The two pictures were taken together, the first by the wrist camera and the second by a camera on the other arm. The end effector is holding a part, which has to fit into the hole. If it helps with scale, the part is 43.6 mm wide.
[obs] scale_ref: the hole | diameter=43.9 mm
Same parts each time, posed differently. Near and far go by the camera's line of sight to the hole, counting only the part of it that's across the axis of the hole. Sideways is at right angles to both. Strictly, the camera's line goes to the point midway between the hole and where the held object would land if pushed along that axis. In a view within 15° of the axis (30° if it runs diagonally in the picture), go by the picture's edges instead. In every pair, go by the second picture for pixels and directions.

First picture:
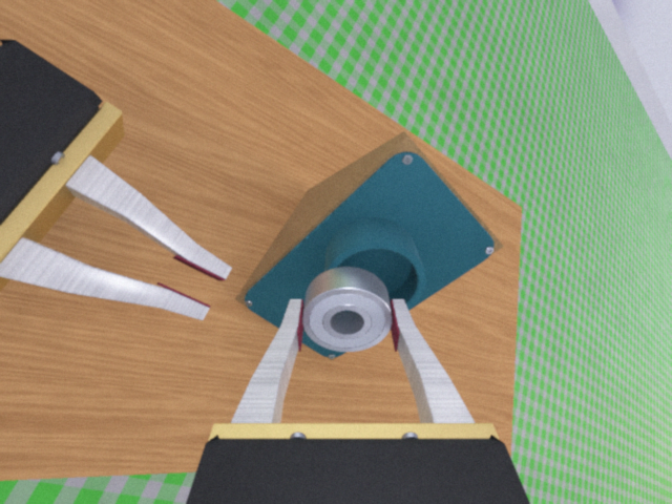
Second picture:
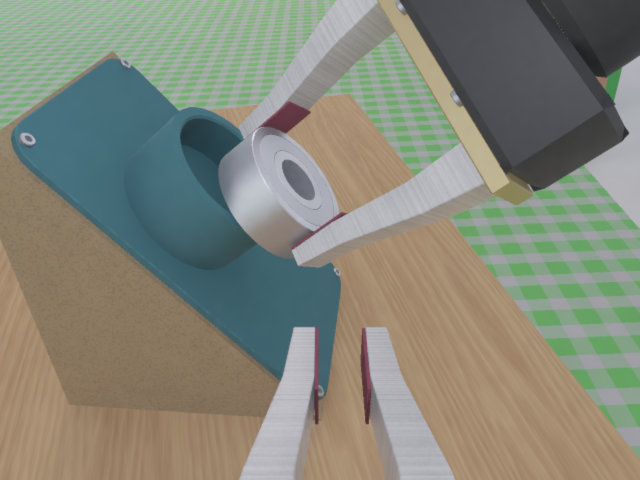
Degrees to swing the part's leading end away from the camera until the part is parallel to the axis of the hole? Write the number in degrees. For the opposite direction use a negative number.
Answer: 0.0
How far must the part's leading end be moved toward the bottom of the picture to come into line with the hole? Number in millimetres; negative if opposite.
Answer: -17
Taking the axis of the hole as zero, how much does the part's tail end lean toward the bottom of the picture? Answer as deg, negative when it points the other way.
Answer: +0.7
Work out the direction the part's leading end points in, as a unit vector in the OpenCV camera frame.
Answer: [-0.75, 0.50, 0.44]
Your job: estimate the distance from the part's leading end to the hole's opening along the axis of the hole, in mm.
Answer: 1

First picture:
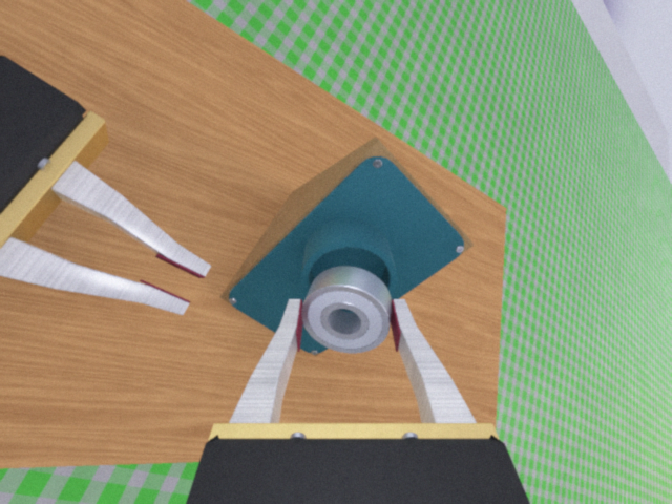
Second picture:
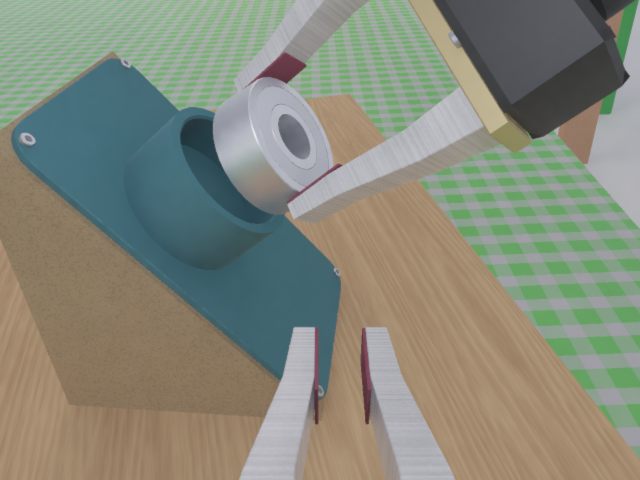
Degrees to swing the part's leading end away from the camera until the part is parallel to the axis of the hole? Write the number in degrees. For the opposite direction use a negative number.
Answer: -7.8
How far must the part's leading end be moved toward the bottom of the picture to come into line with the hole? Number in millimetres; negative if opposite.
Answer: -3
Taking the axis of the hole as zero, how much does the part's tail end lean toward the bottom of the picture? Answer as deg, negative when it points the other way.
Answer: +8.0
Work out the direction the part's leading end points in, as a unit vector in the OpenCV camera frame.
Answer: [-0.78, 0.33, 0.52]
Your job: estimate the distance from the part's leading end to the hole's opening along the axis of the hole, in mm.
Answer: 9

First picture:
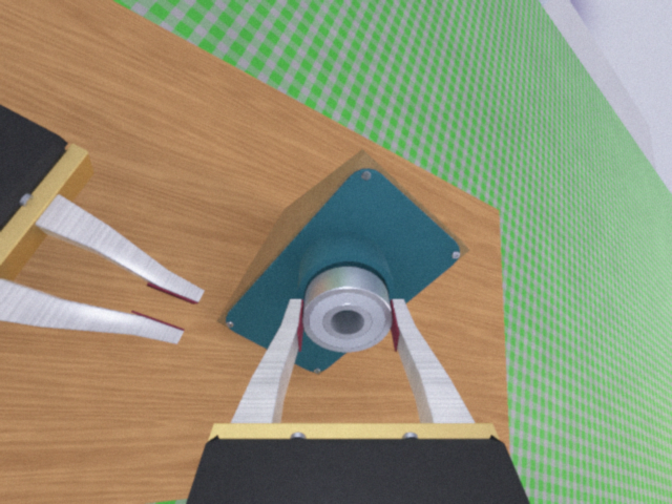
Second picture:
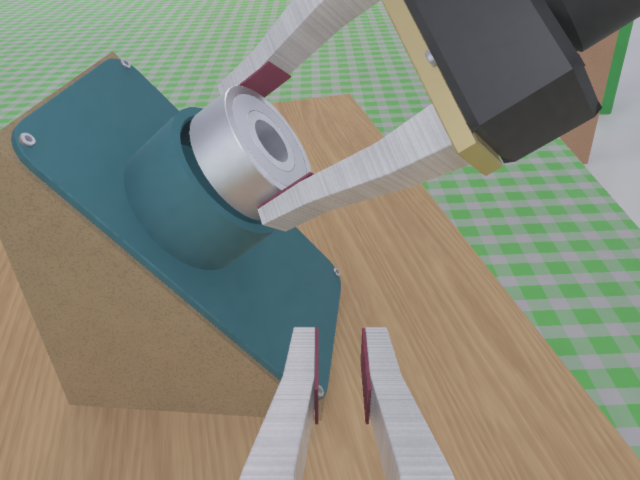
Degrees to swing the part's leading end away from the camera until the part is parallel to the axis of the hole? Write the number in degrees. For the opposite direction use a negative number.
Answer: +0.4
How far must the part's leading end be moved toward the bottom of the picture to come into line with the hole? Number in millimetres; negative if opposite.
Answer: 0
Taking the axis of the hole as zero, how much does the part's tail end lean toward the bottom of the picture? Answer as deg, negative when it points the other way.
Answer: +3.5
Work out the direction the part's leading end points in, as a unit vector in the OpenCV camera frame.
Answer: [-0.78, 0.46, 0.42]
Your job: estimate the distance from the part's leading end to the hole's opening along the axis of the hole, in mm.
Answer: 2

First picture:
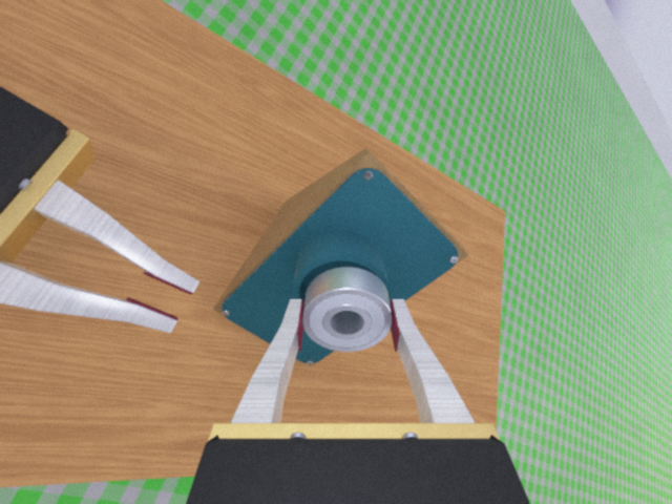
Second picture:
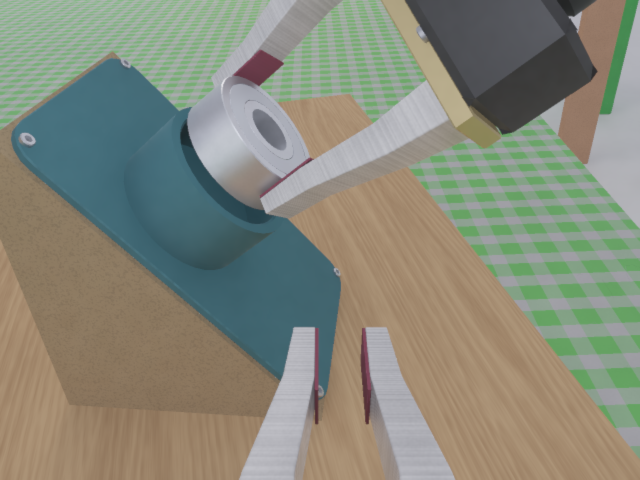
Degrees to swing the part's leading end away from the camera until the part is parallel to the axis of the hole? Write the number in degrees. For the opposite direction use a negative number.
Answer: +0.6
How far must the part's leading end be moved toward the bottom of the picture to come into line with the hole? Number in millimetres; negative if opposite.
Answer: +3
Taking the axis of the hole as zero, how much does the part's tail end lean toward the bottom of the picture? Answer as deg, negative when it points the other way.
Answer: +1.6
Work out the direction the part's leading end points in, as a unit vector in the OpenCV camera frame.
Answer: [-0.76, 0.49, 0.43]
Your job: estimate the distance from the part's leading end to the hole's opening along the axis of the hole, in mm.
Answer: 4

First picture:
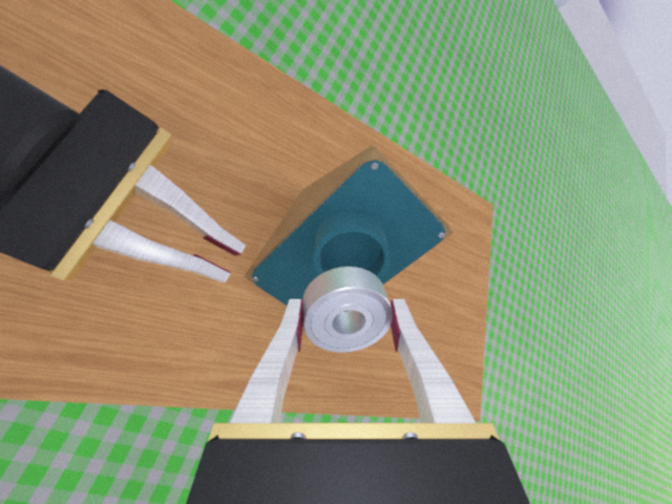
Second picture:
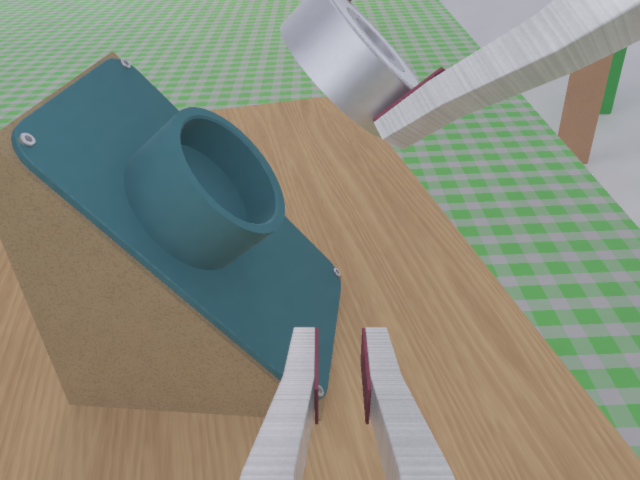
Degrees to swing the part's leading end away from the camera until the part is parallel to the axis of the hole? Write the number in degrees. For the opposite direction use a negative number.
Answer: +4.2
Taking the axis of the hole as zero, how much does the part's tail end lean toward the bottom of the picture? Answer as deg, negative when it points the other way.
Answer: -5.3
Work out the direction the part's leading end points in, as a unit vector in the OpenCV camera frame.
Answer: [-0.70, 0.60, 0.39]
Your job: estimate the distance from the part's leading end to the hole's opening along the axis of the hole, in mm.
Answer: 52

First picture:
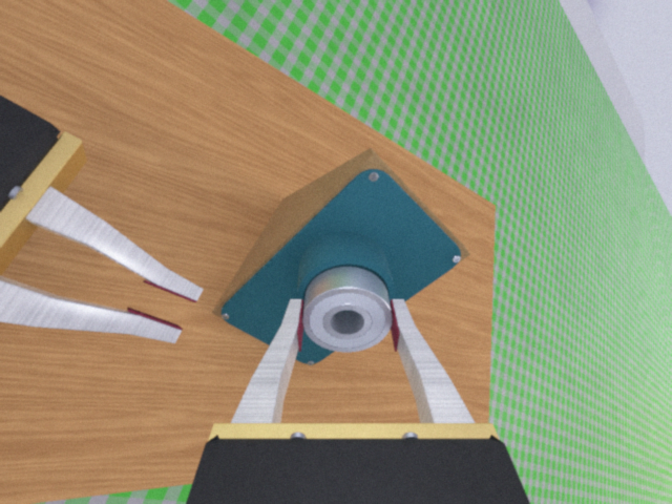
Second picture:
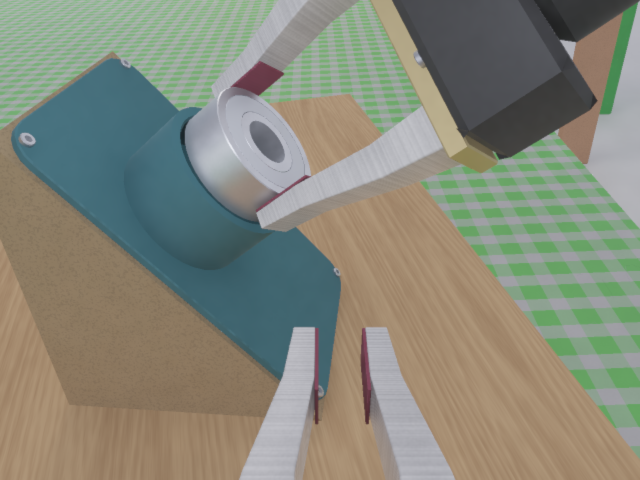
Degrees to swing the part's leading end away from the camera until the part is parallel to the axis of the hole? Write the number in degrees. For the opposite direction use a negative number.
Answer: -2.7
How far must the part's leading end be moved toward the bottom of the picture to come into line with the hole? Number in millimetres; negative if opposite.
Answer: 0
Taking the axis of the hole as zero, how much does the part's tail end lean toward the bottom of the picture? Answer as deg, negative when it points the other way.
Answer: +1.4
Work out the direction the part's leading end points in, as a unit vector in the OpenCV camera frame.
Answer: [-0.74, 0.47, 0.48]
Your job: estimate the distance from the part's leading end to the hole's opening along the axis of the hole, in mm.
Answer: 1
